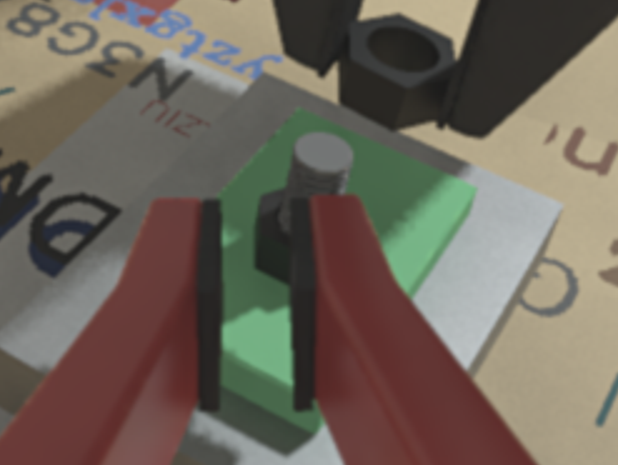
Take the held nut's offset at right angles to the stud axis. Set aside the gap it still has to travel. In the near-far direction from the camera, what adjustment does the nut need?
Move it farther from the camera.
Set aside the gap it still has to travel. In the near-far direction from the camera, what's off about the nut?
It's too near the camera.
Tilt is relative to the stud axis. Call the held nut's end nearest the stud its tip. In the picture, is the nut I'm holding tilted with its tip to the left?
Yes
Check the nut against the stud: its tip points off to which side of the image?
Left
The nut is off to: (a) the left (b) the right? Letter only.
b
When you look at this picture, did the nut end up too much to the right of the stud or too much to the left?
right
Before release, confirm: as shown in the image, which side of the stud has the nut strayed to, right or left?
Right
